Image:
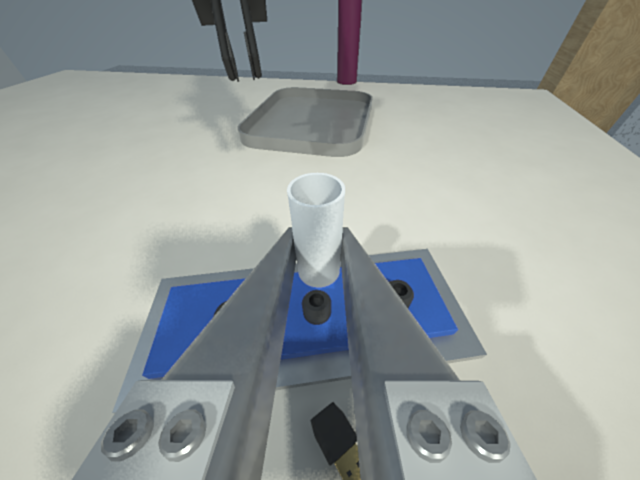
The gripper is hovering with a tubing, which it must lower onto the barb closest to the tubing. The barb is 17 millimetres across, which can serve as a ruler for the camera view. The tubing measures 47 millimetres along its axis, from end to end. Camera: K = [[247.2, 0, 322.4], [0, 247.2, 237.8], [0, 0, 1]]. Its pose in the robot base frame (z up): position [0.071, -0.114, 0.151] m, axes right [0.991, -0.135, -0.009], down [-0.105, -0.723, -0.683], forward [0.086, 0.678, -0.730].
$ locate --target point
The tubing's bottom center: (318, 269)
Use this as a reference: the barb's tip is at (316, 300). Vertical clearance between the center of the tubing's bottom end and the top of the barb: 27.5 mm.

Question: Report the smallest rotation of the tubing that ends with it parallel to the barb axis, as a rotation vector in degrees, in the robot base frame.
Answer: [0, 0, 0]

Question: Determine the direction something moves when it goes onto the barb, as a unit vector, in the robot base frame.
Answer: [0.00, 0.00, -1.00]

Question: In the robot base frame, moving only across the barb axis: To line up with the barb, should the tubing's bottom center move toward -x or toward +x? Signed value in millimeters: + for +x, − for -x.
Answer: -2.0

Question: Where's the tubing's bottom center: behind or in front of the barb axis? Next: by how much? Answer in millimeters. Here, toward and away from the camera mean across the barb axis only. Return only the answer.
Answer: Behind, 0.5 mm

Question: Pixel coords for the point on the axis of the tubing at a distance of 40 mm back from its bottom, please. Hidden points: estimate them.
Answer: (316, 203)

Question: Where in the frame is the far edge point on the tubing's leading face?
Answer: (318, 254)

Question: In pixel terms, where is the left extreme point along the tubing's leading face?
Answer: (298, 270)

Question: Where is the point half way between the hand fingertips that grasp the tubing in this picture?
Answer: (318, 239)

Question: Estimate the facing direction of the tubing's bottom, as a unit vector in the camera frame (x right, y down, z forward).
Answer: [0.01, 0.68, 0.73]

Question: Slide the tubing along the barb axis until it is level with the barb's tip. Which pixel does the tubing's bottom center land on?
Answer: (320, 299)

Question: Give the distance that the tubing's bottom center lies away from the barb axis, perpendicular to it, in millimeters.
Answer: 2.0 mm
